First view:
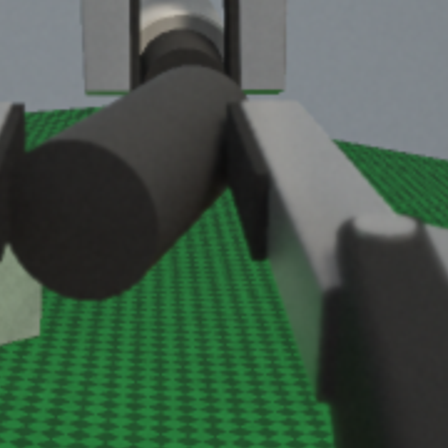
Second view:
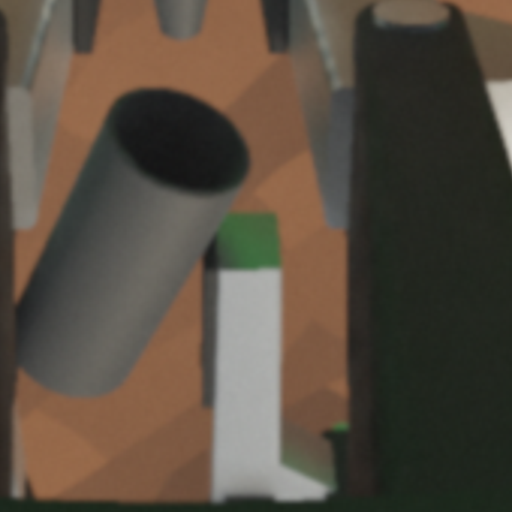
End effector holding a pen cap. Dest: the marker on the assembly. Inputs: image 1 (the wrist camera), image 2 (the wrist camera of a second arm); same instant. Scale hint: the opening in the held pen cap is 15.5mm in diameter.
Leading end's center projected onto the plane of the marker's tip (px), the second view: (180, 28)
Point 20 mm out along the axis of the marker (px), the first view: (198, 138)
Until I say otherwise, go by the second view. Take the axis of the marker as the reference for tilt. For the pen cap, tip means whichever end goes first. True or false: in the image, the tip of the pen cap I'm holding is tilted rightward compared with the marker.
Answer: True
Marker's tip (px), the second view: (180, 26)
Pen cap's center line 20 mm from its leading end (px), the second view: (121, 250)
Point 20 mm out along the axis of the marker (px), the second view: (180, 163)
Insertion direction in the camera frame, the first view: [0.00, -0.16, 0.99]
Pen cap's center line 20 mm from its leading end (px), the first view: (145, 168)
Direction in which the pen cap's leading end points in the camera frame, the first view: [0.36, -0.15, 0.92]
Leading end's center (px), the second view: (180, 138)
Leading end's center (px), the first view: (195, 128)
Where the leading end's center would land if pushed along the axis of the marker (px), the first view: (188, 101)
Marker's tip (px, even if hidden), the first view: (189, 103)
